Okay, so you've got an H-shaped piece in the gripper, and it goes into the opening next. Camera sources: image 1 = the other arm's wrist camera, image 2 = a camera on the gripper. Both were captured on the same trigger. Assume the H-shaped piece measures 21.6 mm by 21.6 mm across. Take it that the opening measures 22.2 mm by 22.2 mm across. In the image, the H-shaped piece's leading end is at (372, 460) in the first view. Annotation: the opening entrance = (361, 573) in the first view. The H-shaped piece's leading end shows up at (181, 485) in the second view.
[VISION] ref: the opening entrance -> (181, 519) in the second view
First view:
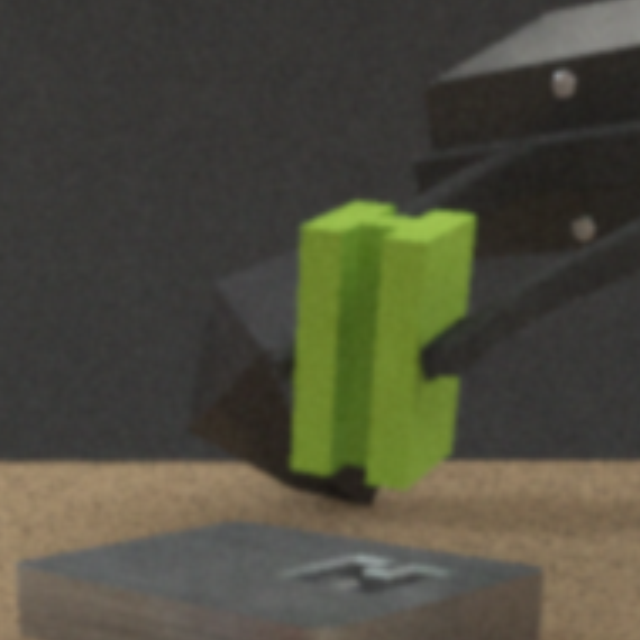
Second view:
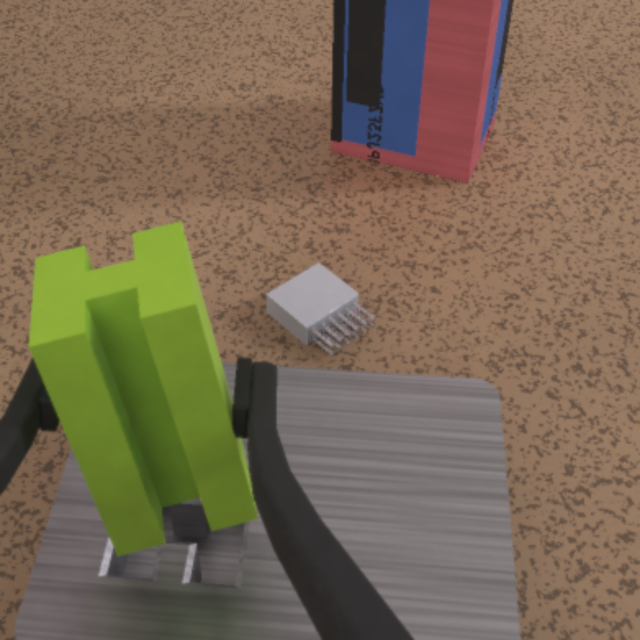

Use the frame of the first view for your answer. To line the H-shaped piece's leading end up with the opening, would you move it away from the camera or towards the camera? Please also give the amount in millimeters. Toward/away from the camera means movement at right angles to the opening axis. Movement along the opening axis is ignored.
towards, 6.1 mm

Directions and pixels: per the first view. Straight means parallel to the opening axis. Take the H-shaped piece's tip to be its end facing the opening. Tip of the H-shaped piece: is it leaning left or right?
Left.

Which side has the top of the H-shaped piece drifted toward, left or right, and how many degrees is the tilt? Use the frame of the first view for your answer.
Right, 3°

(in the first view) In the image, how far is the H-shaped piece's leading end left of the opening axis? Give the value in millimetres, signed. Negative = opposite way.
-1.5

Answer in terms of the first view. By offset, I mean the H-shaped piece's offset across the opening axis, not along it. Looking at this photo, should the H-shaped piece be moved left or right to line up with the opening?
It should be moved left.

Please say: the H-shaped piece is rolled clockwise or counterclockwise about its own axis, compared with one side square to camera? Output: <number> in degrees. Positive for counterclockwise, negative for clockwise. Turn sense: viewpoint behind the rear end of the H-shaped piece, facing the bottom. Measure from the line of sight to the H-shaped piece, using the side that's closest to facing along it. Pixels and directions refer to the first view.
-22

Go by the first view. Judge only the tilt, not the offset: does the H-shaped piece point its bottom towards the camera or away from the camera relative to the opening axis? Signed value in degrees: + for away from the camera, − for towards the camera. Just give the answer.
+13

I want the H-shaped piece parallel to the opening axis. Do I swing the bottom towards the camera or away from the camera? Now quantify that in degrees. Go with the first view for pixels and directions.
towards, 13 deg

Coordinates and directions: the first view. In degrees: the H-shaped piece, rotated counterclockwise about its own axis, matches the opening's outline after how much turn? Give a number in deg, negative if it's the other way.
-17

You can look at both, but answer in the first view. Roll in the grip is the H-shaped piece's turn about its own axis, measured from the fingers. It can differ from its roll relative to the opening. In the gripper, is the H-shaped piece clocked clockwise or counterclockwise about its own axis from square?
counterclockwise
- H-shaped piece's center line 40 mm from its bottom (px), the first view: (389, 225)
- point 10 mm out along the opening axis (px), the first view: (362, 517)
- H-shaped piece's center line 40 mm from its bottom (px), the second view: (111, 283)
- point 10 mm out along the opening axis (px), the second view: (176, 487)
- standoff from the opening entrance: 19.2 mm
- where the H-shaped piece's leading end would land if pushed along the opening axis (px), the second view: (191, 549)
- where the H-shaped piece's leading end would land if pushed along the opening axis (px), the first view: (370, 566)

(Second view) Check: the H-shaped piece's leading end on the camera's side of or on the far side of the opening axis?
camera's side

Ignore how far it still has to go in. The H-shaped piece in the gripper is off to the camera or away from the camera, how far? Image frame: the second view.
To the camera, 6.2 mm.

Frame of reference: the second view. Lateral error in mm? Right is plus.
0.9 mm

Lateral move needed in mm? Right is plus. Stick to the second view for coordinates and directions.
-0.9 mm
